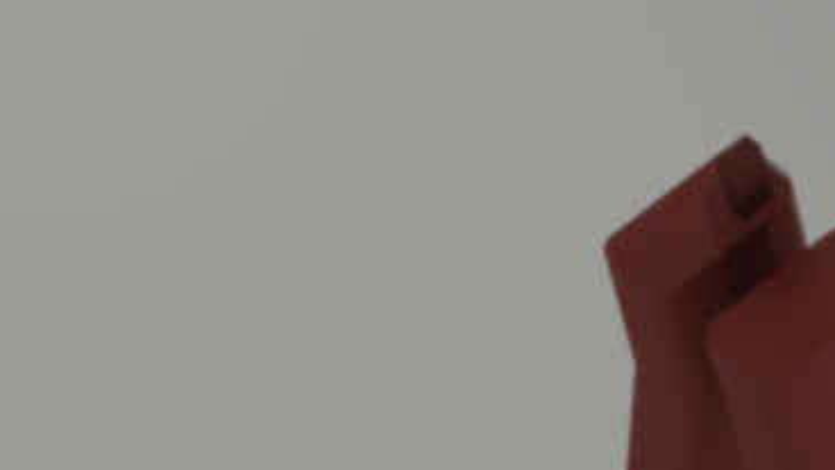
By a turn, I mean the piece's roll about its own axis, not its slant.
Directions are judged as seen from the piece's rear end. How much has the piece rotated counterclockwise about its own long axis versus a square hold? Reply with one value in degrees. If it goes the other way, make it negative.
0
